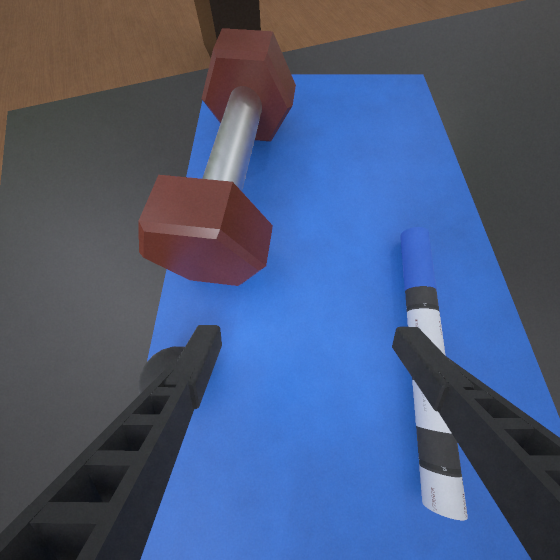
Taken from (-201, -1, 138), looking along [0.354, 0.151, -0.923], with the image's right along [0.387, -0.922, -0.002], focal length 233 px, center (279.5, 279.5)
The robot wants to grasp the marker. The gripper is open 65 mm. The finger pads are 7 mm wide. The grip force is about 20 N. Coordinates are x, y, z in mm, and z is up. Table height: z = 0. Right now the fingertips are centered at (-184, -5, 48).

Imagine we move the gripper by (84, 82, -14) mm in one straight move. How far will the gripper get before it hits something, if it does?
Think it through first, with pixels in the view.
Path of the gripper's tip: (307, 336) to (227, 159)
Height above the table: 48 mm to 35 mm
After 39 mm, a finger hits the dumbbell at (197, 247).
Answer: About 39 mm

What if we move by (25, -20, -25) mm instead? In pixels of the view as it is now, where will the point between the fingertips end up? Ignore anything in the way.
(356, 313)

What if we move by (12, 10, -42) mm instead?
(289, 321)

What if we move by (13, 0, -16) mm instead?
(313, 315)
